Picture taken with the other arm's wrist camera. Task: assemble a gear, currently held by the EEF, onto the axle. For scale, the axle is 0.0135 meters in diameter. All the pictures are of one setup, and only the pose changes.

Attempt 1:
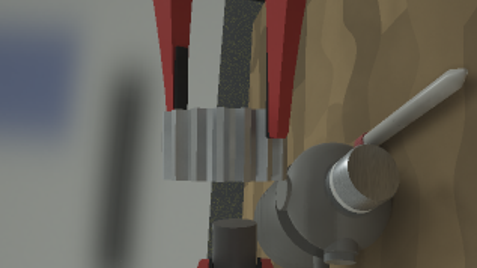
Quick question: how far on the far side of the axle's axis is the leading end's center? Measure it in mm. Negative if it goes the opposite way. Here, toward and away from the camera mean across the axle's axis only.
-2.8

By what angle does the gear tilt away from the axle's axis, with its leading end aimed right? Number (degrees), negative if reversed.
-1

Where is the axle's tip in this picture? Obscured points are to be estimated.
(234, 222)

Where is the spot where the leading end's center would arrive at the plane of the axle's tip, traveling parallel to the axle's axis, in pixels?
(224, 225)

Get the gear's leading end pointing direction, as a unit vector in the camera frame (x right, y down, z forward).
[-0.01, 0.98, 0.21]

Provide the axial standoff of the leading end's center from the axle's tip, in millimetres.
13.9

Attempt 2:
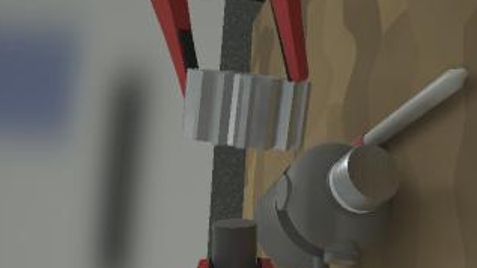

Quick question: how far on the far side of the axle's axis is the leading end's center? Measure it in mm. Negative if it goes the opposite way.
2.1

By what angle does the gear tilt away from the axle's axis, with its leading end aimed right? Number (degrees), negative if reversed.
-7

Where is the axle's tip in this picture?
(234, 222)

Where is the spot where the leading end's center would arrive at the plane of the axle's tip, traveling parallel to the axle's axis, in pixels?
(243, 221)

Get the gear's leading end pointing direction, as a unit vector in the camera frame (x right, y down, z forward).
[-0.11, 0.92, 0.38]

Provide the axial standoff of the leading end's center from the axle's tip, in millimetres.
25.4

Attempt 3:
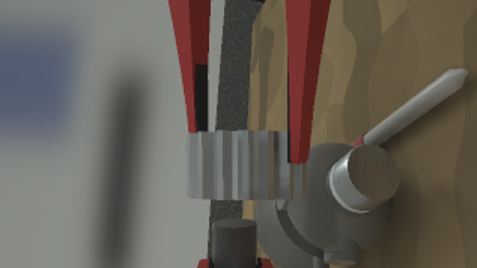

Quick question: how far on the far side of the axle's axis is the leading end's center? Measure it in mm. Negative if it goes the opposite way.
3.9

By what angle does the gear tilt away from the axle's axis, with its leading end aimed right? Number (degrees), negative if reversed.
0

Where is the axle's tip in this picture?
(234, 222)

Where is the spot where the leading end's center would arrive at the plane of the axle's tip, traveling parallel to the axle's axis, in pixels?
(246, 220)

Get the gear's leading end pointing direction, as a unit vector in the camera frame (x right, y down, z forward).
[0.00, 0.98, 0.19]

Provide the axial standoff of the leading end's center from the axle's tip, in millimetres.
7.5

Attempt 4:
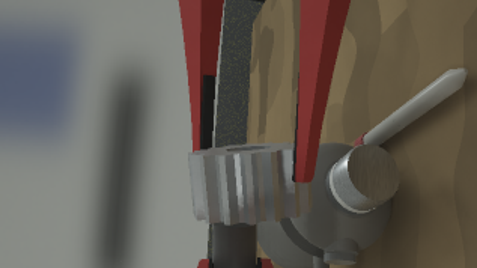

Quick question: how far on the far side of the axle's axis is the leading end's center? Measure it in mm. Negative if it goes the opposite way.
2.6

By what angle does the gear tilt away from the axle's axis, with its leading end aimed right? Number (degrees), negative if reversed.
4

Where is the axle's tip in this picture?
(234, 222)

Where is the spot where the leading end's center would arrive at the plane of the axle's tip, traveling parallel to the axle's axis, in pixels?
(253, 221)

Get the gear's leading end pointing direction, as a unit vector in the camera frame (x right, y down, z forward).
[0.08, 0.95, 0.30]

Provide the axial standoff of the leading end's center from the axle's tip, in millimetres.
3.2

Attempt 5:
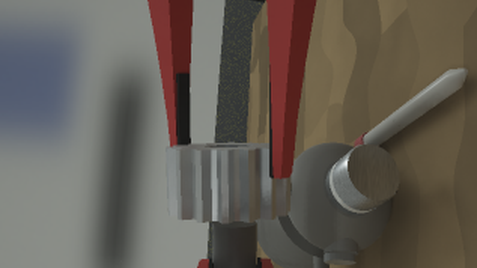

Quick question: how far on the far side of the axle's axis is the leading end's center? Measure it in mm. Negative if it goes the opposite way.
-2.2

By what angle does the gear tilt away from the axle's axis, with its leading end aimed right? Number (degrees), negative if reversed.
0

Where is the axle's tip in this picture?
(234, 222)

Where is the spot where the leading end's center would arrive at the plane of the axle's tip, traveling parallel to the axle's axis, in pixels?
(229, 224)

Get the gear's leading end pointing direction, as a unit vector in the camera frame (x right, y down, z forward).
[0.01, 0.96, 0.28]

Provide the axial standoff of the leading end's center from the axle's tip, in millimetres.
4.2

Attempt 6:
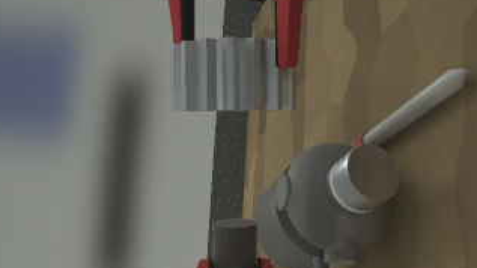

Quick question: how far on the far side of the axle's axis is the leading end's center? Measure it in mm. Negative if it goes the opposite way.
0.0

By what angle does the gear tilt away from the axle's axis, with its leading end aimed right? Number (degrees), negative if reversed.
0

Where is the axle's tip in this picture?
(234, 222)

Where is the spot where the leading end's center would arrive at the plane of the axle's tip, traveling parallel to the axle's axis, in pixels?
(234, 222)

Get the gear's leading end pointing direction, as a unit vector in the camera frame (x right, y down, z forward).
[0.01, 0.96, 0.28]

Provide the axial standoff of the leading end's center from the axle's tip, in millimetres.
33.8

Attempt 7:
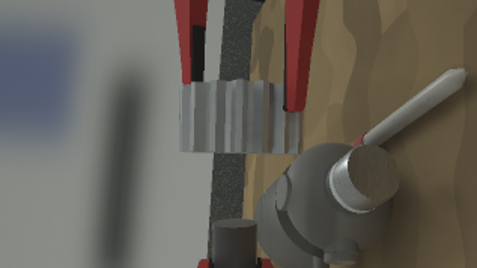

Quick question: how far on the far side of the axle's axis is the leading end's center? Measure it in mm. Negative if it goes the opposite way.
0.3

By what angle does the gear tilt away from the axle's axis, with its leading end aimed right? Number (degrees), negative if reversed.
-2

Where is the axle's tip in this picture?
(234, 222)

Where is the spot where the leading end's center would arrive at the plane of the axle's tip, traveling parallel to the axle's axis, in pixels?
(240, 222)

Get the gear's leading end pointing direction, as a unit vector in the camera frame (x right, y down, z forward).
[-0.02, 0.98, 0.20]

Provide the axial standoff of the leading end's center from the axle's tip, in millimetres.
21.2

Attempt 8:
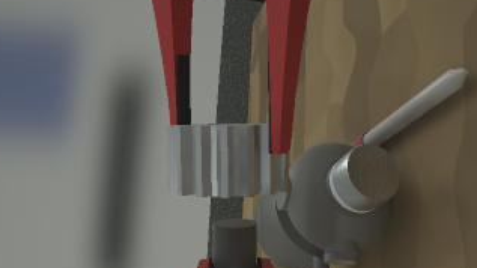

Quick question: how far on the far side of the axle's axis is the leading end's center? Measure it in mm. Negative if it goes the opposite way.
1.3

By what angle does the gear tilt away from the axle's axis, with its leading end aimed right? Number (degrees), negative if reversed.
0

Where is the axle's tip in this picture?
(234, 222)

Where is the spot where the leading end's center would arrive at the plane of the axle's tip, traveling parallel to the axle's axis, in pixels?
(228, 222)

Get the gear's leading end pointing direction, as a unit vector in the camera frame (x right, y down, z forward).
[0.01, 0.96, 0.28]

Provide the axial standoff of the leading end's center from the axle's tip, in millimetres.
10.4
